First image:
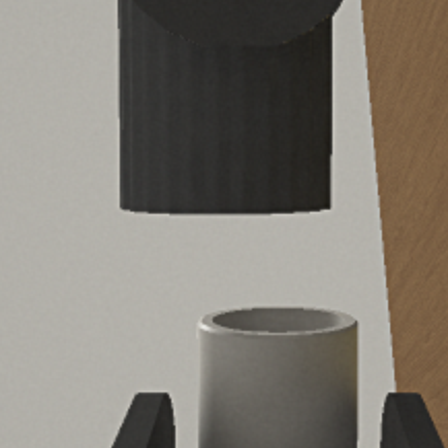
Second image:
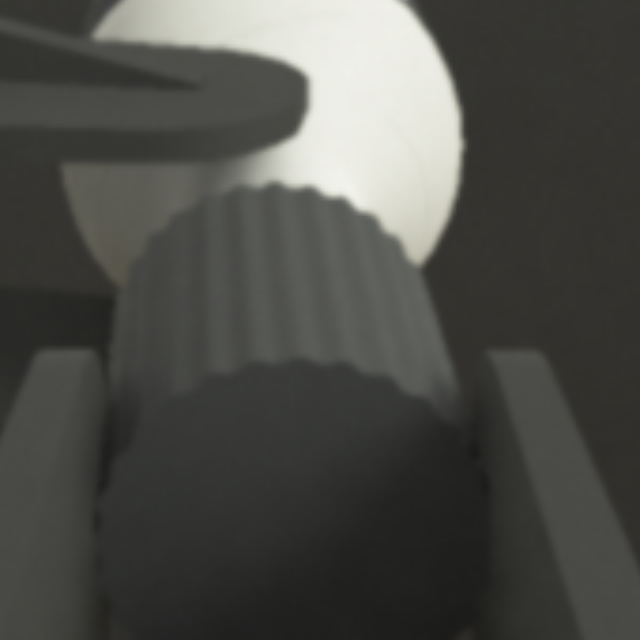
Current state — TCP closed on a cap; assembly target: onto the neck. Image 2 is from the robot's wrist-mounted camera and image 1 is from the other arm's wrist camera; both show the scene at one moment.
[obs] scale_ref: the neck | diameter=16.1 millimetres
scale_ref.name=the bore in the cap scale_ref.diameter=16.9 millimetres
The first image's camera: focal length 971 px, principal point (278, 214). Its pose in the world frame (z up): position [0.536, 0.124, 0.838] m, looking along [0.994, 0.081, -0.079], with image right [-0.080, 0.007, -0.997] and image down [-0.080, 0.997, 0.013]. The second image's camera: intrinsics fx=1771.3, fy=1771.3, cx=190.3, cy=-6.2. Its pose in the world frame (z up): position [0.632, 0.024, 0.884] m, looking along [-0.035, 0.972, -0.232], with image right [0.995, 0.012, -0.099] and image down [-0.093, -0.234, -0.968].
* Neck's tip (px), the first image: (278, 319)
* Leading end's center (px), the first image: (226, 207)
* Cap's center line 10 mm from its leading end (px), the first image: (226, 106)
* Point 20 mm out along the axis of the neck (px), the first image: (278, 119)
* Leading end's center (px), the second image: (272, 331)
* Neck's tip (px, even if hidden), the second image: (274, 329)
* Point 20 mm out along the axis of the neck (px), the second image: (286, 468)
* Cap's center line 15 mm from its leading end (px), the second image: (284, 442)
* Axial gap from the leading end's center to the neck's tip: 11 mm
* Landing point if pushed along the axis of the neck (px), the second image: (267, 263)
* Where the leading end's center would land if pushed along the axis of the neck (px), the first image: (227, 320)
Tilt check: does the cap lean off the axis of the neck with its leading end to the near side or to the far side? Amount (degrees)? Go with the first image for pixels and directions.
1 degree to the near side
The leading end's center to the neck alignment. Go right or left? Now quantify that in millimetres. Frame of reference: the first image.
5 mm right
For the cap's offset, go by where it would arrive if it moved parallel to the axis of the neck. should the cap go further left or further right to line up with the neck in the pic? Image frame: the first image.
further right
